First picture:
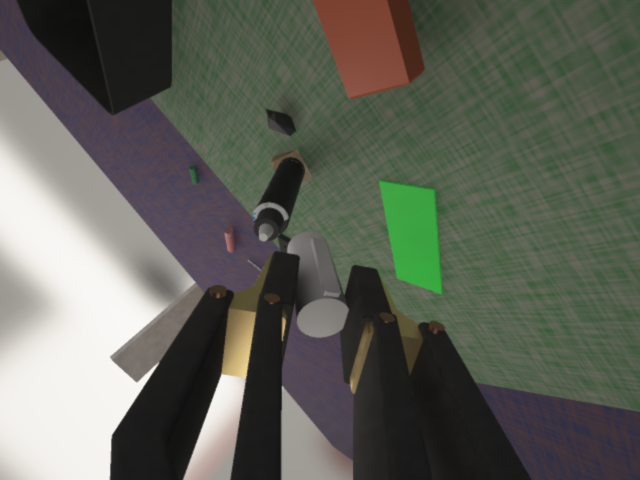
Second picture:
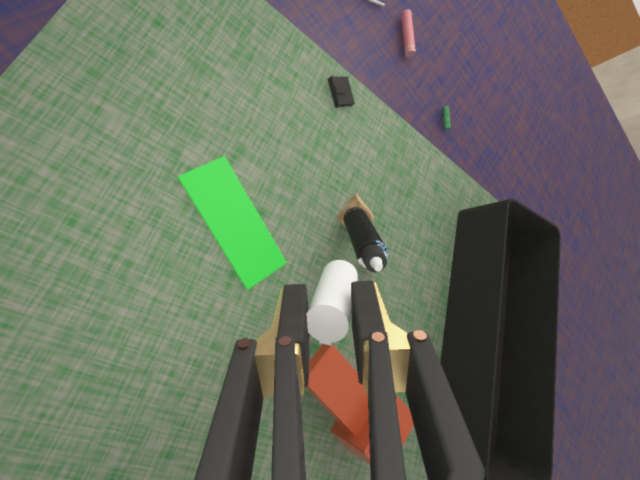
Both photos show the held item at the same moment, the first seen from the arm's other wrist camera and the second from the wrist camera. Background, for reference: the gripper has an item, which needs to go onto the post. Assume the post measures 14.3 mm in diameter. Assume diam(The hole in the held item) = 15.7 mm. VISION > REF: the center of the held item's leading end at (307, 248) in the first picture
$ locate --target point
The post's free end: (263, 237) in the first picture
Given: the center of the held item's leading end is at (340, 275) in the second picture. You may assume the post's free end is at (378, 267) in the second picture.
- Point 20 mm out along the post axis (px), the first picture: (253, 260)
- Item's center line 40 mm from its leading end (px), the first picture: (321, 307)
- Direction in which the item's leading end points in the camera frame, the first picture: [-0.15, -0.53, 0.83]
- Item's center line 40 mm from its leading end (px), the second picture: (328, 316)
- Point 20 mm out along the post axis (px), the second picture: (386, 284)
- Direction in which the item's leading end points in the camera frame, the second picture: [0.18, -0.36, 0.91]
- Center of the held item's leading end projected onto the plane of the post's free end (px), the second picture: (339, 272)
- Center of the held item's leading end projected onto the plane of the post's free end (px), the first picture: (308, 244)
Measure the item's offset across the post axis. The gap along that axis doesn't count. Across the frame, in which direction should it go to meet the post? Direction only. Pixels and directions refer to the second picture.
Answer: right
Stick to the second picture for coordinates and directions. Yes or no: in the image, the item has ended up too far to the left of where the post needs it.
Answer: Yes
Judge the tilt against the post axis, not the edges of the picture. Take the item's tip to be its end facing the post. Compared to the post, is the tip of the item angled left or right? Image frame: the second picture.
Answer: Right.
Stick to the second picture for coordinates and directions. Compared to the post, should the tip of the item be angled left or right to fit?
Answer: Left.
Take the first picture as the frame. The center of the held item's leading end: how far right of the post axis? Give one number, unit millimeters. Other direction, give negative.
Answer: 22
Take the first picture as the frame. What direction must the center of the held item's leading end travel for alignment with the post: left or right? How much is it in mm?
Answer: Left, 22 mm
